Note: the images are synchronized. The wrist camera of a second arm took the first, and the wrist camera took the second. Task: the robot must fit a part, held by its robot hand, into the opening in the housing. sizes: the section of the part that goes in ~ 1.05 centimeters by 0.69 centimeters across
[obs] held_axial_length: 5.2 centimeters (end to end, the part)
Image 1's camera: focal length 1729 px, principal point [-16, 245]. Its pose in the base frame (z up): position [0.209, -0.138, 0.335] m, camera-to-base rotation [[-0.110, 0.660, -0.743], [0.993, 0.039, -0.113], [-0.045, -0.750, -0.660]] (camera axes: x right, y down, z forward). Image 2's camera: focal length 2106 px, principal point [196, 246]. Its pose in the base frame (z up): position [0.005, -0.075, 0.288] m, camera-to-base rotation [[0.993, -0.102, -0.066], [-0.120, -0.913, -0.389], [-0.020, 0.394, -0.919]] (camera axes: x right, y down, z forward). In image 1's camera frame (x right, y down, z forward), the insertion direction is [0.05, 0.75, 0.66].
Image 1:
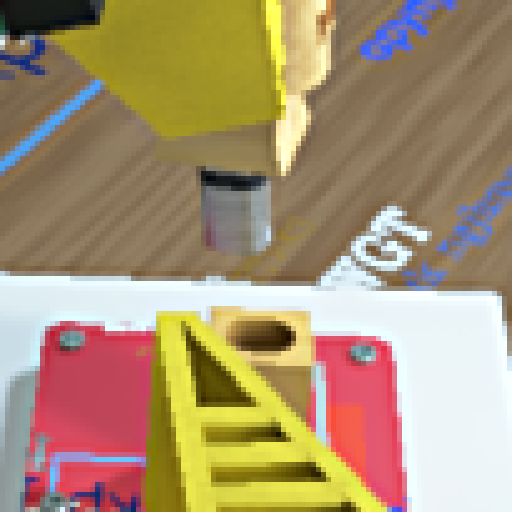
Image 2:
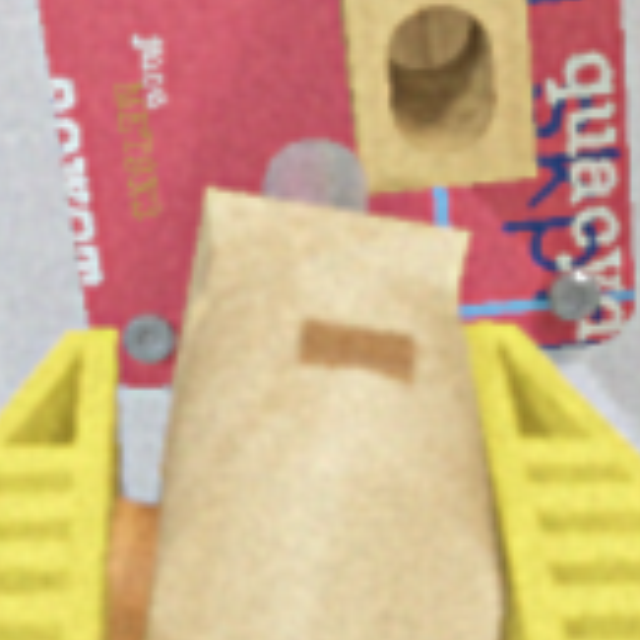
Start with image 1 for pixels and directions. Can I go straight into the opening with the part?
No. Tilt the part's back end 5° right and 3° toward the camera, pivoting on its tip. Turn it 16° counterclockwise, as seen from its back end. Move the part 4.7 mm right and 9.8 mm toward the camera. Then slide it straight in.
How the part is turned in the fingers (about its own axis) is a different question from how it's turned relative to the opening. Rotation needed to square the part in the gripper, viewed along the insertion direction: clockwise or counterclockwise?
Counterclockwise
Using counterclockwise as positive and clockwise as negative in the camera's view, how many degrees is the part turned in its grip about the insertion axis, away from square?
-10°
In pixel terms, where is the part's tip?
[236, 240]
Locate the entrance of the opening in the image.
[260, 335]
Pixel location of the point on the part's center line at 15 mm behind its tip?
[232, 163]
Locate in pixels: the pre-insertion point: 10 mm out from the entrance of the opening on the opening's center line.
[264, 288]
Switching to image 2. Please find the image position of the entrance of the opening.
[441, 80]
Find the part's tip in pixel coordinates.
[310, 205]
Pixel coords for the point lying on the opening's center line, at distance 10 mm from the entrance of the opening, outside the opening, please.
[454, 128]
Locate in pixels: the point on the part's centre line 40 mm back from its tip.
[302, 567]
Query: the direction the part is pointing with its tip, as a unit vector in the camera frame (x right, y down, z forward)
[0.06, -0.48, 0.88]
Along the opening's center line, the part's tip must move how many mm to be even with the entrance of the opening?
10.7 mm
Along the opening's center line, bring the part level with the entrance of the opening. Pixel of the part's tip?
[306, 150]
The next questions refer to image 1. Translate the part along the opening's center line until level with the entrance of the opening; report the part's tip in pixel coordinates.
[233, 290]
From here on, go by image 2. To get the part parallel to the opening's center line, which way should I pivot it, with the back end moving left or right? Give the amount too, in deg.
right, 3°
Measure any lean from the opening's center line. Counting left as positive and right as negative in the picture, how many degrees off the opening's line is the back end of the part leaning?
3°
